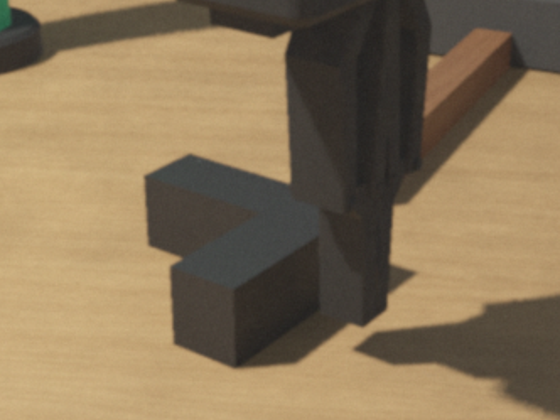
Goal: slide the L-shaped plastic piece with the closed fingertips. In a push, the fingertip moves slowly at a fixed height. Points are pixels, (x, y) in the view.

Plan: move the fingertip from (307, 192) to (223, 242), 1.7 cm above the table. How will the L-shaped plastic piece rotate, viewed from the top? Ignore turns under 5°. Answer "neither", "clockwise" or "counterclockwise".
counterclockwise
